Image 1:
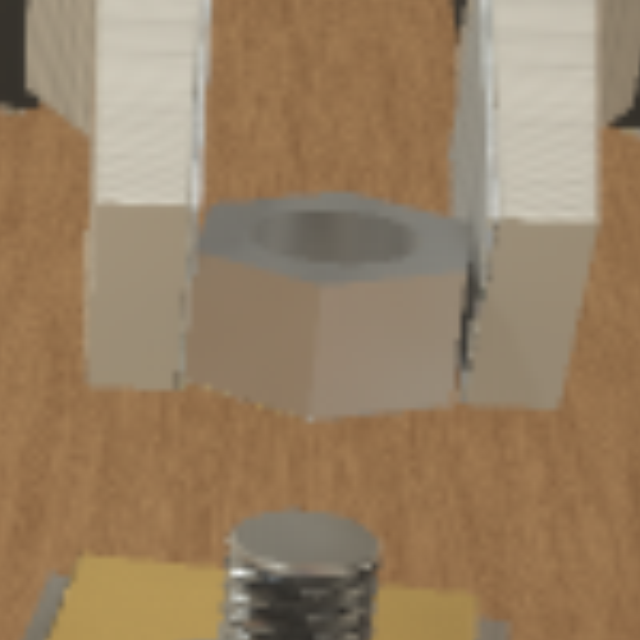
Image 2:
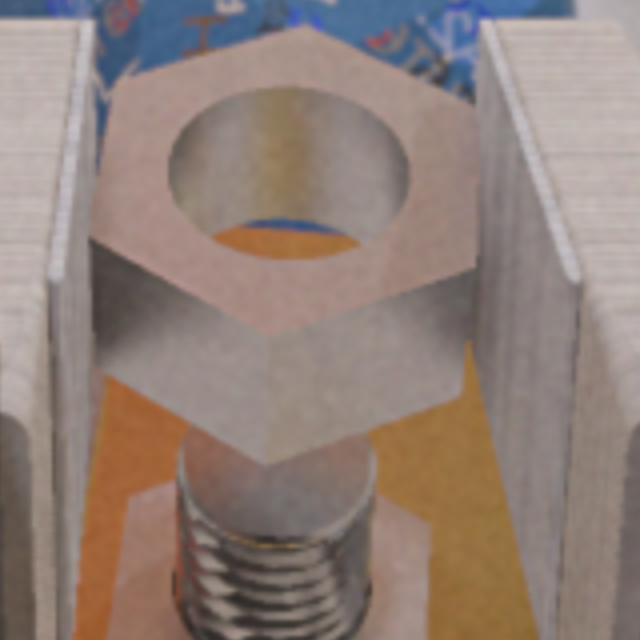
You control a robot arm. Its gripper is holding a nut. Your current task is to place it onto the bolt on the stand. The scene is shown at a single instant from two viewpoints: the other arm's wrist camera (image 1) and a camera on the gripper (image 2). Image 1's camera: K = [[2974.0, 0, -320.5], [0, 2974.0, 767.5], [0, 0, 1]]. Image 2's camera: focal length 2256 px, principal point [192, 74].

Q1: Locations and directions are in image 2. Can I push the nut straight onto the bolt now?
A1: Yes. It's lined up and straight, so push it straight on.
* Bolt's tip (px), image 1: [305, 538]
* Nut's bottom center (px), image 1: [321, 368]
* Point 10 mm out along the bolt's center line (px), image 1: [314, 447]
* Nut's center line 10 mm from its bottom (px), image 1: [331, 272]
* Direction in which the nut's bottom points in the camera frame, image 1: [0.01, 0.88, 0.48]
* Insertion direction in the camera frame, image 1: [0.01, 0.88, 0.47]
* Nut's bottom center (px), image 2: [283, 302]
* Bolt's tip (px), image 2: [276, 458]
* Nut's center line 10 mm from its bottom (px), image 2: [287, 206]
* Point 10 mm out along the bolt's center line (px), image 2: [280, 377]
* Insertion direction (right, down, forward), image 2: [0.00, 0.73, 0.69]
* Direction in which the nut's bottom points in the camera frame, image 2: [0.00, 0.73, 0.68]
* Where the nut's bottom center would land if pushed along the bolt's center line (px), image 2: [276, 458]
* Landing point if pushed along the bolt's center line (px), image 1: [305, 538]
